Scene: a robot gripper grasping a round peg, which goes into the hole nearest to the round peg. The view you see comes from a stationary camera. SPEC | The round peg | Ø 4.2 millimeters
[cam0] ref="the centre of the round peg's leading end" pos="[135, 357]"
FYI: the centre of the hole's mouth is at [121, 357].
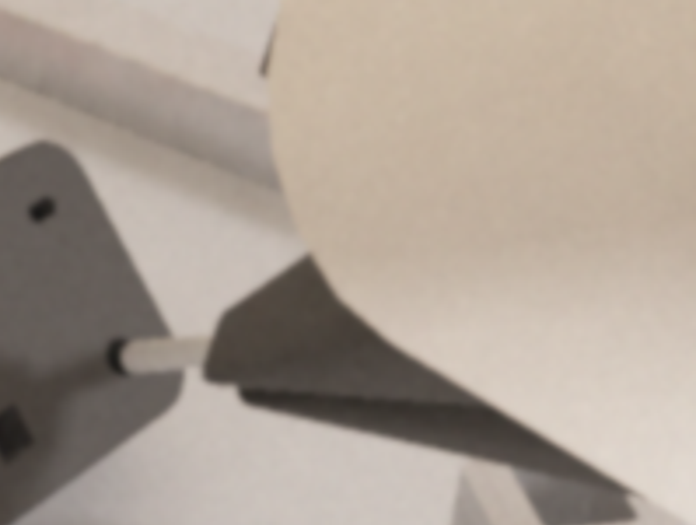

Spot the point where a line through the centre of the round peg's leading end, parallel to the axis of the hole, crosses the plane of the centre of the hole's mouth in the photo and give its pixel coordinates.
[127, 360]
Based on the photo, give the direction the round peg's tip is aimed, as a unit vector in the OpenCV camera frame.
[-0.57, 0.14, 0.81]
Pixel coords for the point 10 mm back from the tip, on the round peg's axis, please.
[178, 352]
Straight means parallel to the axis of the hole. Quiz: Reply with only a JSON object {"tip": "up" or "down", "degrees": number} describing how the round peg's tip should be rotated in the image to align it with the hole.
{"tip": "down", "degrees": 8}
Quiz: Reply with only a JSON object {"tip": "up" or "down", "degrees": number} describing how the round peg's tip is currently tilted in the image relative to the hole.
{"tip": "up", "degrees": 8}
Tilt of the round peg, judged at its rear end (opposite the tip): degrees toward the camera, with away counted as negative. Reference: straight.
6°
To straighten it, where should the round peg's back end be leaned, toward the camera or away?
It should be leaned away from the camera.
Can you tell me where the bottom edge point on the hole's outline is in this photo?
[128, 375]
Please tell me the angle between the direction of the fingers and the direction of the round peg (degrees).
0°
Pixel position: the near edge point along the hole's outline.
[107, 362]
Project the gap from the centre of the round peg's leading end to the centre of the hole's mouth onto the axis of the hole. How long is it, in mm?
1.7 mm
